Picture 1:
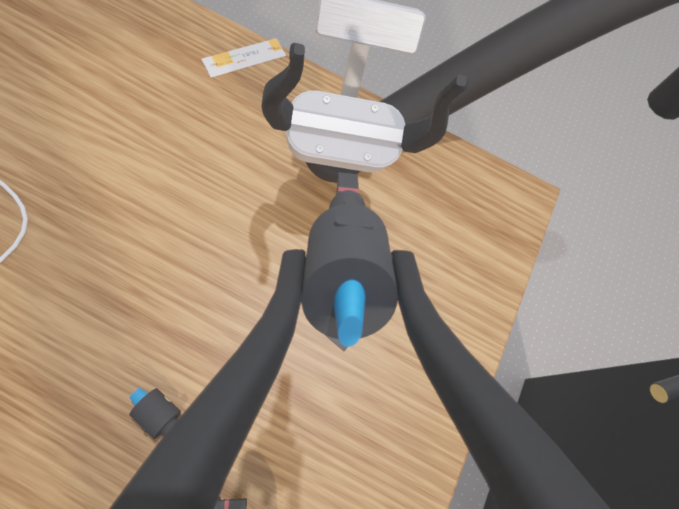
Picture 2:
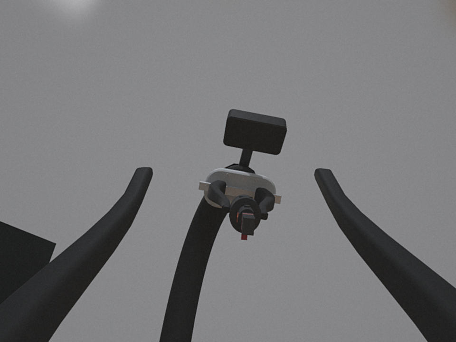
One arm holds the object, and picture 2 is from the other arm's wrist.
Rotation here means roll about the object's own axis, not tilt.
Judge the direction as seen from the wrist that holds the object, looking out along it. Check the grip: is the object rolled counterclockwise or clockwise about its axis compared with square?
Clockwise
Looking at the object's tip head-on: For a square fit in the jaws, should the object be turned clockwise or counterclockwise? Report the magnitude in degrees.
Clockwise, 5.5 deg
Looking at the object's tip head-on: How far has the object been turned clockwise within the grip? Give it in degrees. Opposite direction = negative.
-5.5
